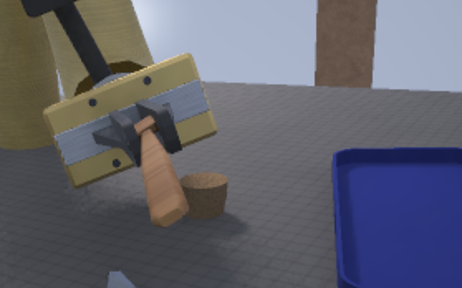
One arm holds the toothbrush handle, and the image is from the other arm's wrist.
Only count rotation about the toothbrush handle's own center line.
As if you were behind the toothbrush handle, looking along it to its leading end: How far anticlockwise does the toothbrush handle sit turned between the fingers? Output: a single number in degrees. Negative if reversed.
-12.0
